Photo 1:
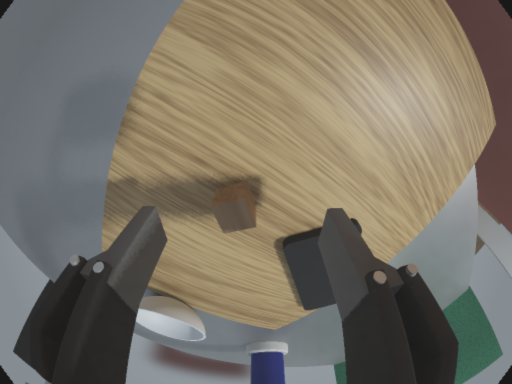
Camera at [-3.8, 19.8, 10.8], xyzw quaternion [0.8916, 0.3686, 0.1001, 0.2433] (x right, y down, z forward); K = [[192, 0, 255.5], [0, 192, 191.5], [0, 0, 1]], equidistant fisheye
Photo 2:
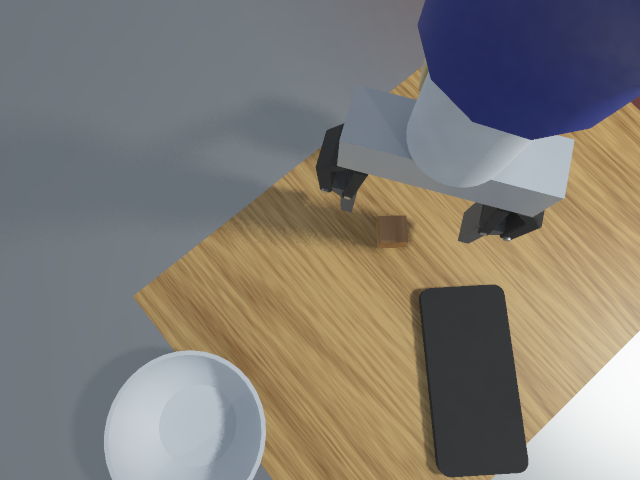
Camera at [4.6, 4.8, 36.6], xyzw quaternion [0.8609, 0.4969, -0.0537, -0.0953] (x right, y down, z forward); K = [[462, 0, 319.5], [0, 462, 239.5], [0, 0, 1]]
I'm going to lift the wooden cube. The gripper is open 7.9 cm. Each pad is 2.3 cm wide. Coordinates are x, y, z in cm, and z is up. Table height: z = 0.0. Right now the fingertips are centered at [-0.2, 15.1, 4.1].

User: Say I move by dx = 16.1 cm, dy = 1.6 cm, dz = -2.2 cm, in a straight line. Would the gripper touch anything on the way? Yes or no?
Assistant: No
